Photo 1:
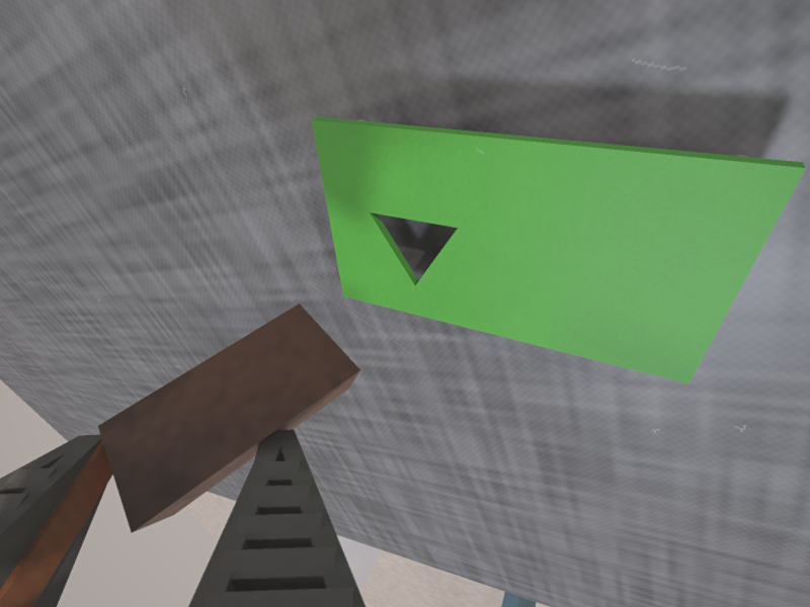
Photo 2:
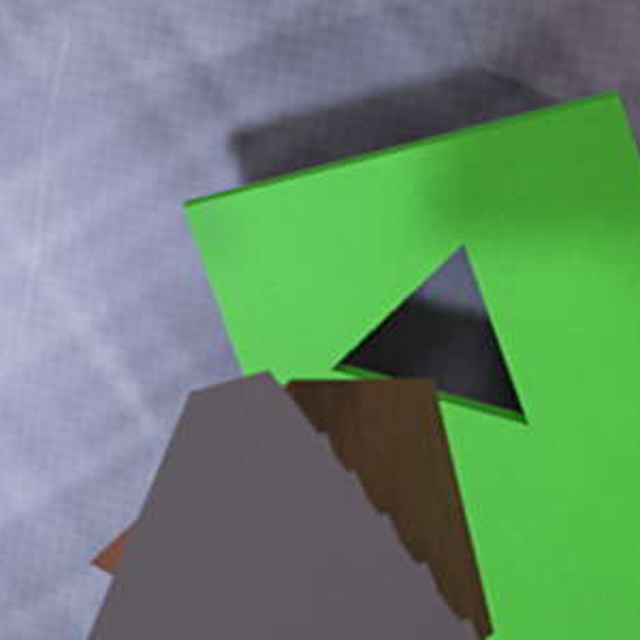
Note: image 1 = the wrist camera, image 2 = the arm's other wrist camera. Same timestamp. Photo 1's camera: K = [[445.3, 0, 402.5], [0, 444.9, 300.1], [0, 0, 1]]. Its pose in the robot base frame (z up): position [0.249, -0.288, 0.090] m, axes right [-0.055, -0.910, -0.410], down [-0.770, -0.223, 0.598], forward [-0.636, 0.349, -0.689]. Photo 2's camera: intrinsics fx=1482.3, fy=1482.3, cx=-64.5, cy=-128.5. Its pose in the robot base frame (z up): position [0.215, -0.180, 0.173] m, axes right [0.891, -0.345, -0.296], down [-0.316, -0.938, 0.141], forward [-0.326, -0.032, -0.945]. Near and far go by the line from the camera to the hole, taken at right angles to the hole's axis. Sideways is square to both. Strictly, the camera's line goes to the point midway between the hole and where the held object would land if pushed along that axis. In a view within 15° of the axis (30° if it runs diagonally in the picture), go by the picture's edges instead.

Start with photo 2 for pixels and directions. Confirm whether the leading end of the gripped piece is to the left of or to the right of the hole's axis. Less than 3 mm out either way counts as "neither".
left
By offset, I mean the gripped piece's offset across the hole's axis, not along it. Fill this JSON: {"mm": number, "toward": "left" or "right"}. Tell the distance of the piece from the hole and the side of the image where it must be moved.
{"mm": 4.4, "toward": "right"}
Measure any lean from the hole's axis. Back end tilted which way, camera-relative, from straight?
Toward the camera.
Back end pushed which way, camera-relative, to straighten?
Away from the camera.
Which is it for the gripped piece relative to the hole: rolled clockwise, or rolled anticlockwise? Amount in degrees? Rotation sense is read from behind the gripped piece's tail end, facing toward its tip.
clockwise, 1°
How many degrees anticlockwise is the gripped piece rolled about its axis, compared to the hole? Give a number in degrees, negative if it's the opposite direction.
-1
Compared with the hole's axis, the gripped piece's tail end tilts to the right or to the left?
left
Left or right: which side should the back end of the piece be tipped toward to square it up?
Right
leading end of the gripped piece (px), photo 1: [335, 354]
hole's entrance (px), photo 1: [413, 243]
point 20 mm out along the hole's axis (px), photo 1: [373, 295]
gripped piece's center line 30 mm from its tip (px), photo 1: [179, 460]
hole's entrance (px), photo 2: [439, 346]
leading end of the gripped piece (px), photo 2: [396, 509]
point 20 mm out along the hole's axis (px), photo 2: [444, 438]
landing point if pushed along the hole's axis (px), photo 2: [397, 343]
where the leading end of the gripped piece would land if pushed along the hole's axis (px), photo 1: [408, 257]
